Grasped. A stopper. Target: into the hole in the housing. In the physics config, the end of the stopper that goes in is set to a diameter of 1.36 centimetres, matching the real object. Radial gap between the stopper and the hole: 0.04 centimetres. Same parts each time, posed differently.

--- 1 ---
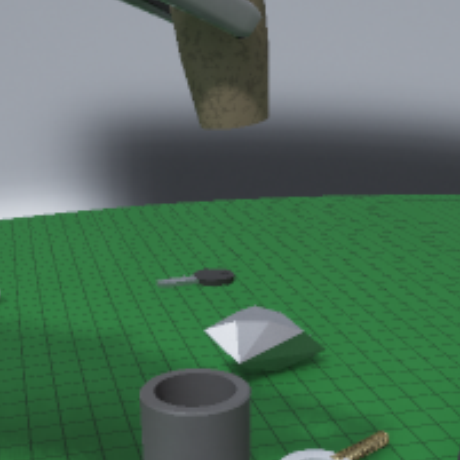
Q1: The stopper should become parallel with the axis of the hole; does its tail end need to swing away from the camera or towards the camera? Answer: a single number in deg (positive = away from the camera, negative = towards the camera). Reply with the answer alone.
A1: 5.4
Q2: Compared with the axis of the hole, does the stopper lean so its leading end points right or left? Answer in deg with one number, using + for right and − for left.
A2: 8.8
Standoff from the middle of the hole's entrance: 45.8 mm

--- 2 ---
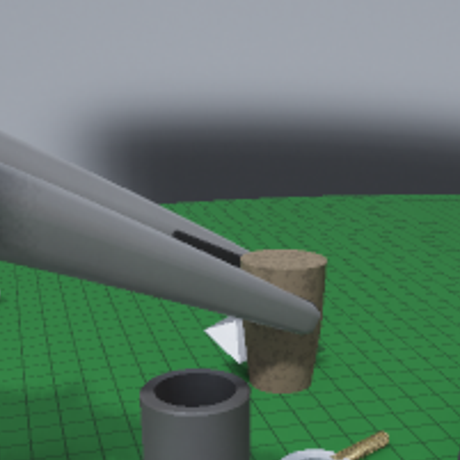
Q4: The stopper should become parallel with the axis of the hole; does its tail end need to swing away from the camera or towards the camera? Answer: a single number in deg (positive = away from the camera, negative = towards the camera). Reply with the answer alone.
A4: -1.7
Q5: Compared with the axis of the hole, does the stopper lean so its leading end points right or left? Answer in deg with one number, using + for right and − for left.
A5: 0.0
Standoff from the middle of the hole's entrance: 0.3 mm

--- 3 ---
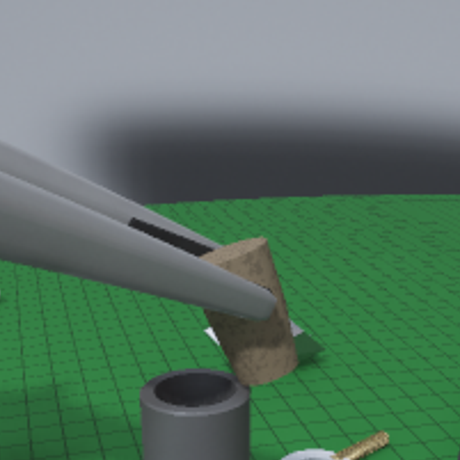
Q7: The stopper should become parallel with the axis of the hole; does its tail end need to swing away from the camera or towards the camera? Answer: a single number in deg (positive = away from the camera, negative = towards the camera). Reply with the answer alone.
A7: -4.4
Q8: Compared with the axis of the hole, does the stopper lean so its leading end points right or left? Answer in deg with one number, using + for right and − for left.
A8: 19.7
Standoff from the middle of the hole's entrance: 2.5 mm

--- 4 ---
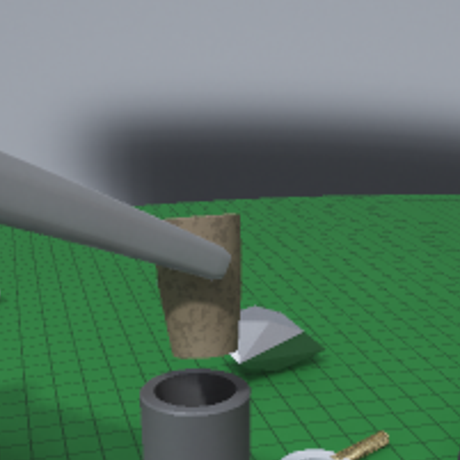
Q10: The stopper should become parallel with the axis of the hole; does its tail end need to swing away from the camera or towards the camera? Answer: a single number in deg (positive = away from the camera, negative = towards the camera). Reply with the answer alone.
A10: -11.7
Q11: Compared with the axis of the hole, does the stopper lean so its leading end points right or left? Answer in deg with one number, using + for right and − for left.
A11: 3.4
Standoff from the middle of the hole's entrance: 8.6 mm

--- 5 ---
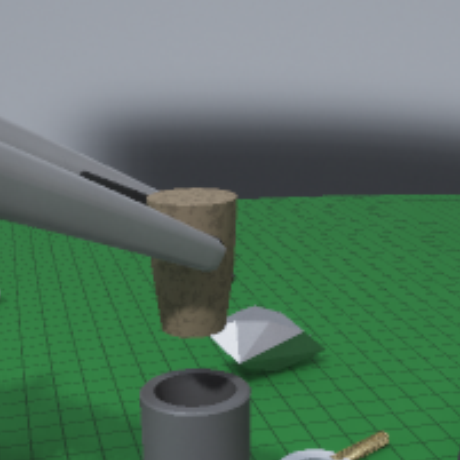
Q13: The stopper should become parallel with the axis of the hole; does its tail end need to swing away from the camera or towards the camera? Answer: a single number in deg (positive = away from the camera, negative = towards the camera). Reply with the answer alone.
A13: 0.0
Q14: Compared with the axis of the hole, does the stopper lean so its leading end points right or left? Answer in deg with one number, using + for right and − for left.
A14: 0.0
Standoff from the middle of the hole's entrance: 11.6 mm

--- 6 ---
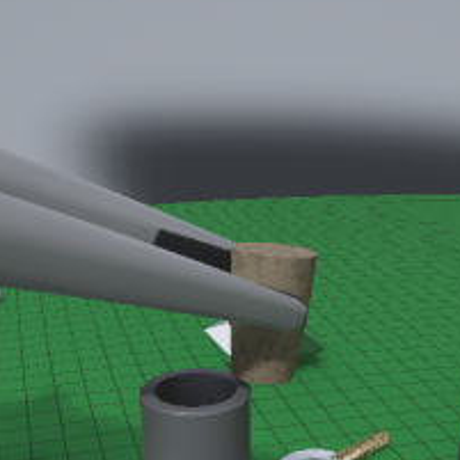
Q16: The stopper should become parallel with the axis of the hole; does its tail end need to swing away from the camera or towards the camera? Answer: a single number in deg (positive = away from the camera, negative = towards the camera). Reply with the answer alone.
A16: -5.6
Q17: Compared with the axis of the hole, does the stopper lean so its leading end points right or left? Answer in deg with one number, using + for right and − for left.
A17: -4.8
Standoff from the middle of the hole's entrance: 1.6 mm

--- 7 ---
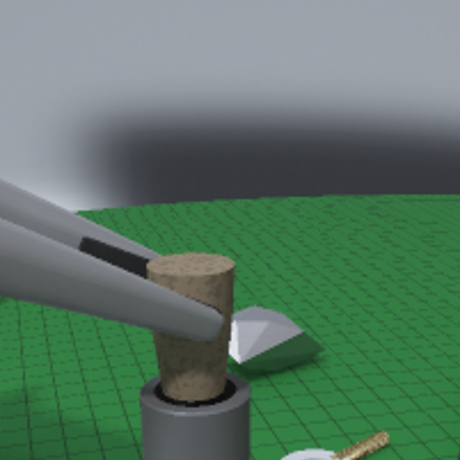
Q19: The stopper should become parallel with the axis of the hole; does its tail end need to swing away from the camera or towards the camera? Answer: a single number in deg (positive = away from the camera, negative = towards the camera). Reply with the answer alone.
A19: -0.4
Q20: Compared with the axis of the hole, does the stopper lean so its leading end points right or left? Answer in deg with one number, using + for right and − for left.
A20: 0.1
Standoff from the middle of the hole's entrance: 0.2 mm

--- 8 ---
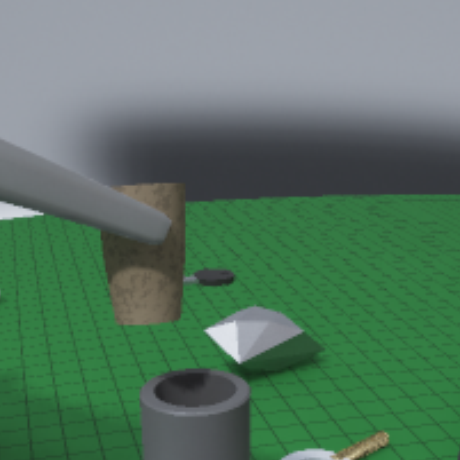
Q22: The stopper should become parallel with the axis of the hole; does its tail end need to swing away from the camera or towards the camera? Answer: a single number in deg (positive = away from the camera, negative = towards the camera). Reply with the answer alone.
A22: -12.2
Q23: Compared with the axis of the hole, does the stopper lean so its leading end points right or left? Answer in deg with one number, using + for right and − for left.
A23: 1.7
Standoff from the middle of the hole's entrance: 13.4 mm
